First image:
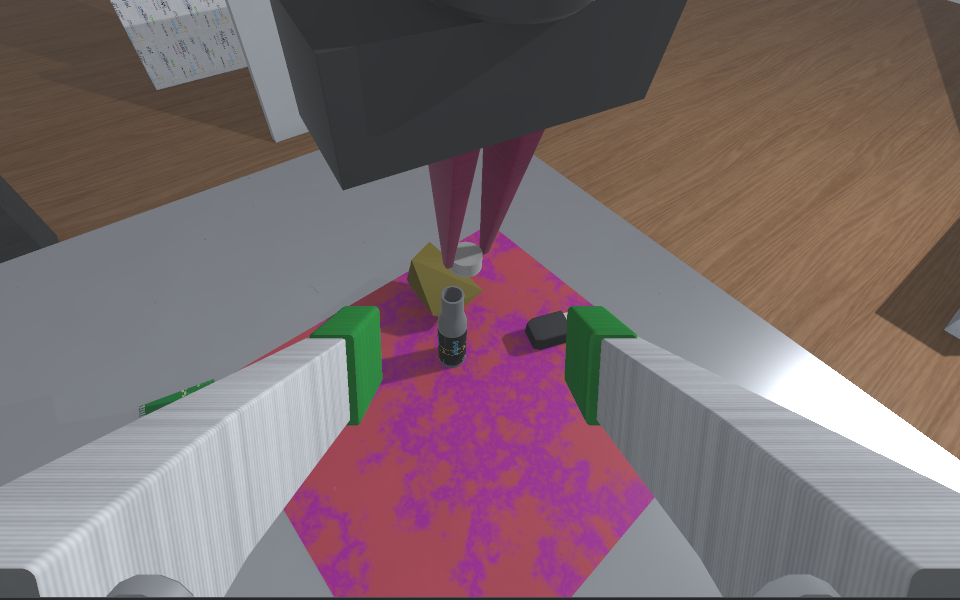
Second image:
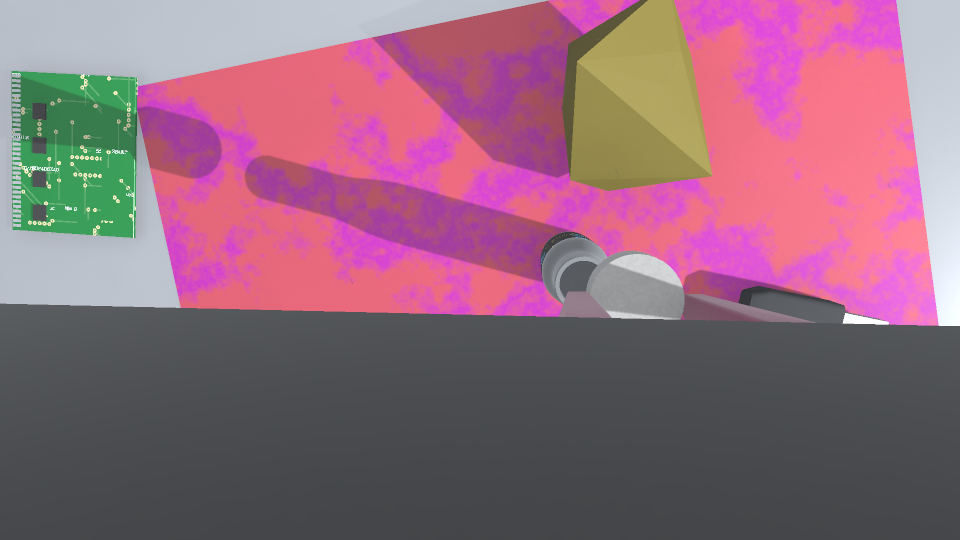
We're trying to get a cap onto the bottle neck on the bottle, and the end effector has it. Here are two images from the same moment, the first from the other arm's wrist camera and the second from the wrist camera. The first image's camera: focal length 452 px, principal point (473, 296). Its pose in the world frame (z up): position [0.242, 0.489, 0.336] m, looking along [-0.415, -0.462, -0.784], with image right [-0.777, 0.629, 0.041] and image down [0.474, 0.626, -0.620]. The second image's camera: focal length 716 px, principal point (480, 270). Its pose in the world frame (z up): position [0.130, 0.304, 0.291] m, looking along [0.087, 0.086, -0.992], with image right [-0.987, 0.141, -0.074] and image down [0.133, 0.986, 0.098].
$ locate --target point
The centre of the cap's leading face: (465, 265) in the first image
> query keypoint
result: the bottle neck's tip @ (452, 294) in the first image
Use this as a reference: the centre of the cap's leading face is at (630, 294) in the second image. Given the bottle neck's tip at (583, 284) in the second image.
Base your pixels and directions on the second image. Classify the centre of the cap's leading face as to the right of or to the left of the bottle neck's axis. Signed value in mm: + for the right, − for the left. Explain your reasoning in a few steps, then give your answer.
Leading end at (630, 294), bottle neck at (583, 284)
Gap along the axis ≈ 25.0 mm
Pushed straight on, it lands at (618, 283)
Its miss has a component of 35.1 px to the right
Scale that way ≈ 3.52 px/mm
Offset = 35.1 / 3.52 = 10.0 mm
Final answer: 10.0

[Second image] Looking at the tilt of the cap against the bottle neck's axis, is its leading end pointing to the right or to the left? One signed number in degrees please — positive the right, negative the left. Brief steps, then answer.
Leading end at (630, 294)
10 mm back along its center line: (635, 300)
If it were straight, that would be at (635, 300)
The difference has a component of 0.0 px to the right
At about 4.26 px/mm, that's 0.0 / 4.26 = 0.0 mm
Its rear end leans asin(0.0 / 10) = 0° that way
Final answer: 0

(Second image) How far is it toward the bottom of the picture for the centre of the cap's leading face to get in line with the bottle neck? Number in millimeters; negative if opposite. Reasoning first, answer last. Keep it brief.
Leading end at (630, 294), bottle neck at (583, 284)
Gap along the axis ≈ 25.0 mm
Pushed straight on, it lands at (618, 283)
Its miss has a component of 1.7 px toward the top of the picture
Scale that way ≈ 3.46 px/mm
Offset = 1.7 / 3.46 = 0.5 mm
Final answer: 0.5
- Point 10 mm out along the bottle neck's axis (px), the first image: (452, 285)
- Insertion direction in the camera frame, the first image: [-0.04, 0.62, 0.78]
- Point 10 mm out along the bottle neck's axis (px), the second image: (585, 288)
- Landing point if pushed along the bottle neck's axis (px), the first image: (464, 288)

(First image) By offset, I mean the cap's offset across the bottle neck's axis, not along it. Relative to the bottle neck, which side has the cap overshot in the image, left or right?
Right

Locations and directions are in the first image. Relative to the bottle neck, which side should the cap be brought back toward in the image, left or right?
Left
